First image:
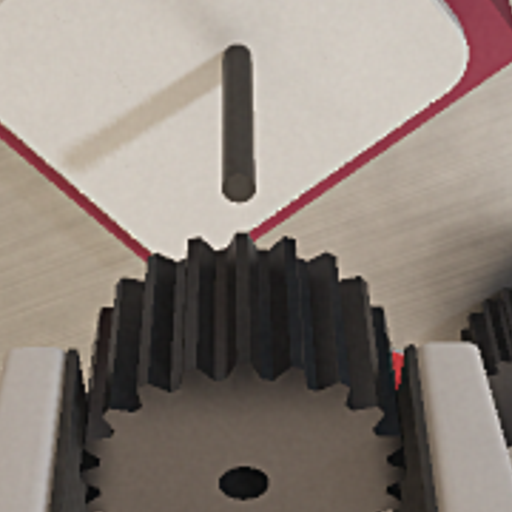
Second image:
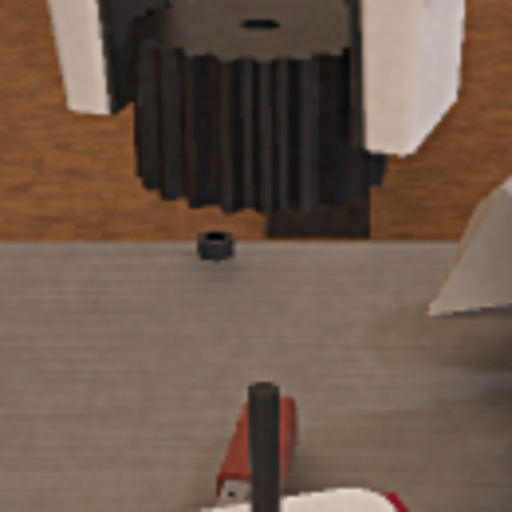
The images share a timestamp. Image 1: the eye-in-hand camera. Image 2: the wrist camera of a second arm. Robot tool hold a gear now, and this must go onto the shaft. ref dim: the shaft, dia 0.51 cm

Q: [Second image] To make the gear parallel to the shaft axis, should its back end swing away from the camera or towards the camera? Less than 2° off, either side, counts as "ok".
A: ok
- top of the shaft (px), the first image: (238, 188)
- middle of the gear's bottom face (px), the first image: (242, 352)
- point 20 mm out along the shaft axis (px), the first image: (239, 274)
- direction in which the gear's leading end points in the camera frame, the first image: [-0.02, -0.73, 0.69]
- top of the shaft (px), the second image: (263, 389)
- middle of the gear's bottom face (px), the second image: (261, 171)
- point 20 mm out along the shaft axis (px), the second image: (261, 270)
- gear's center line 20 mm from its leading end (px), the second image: (260, 38)
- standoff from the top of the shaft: 36 mm
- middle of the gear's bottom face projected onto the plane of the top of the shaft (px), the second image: (265, 388)
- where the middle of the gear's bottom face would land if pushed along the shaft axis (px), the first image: (240, 187)
